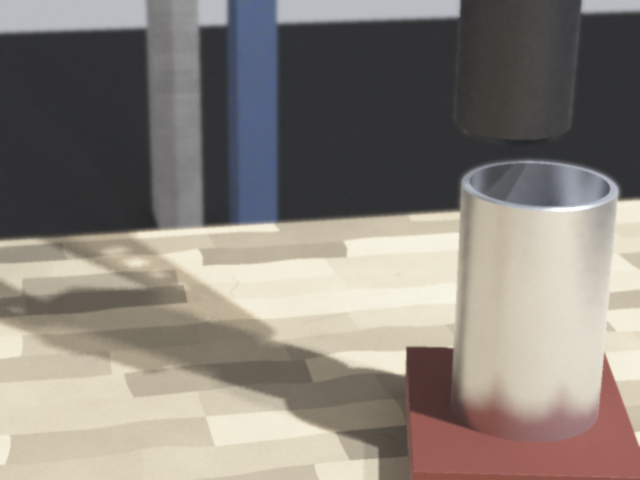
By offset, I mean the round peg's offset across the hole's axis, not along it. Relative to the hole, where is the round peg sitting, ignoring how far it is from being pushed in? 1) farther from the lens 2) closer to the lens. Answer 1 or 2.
1
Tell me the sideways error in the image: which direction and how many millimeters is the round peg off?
Left, 7.2 mm
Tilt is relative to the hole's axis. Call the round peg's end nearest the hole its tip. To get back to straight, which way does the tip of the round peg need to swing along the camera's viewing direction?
Toward the camera
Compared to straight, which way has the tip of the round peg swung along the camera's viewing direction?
Away from the camera
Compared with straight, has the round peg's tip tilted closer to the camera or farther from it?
Farther from the camera.
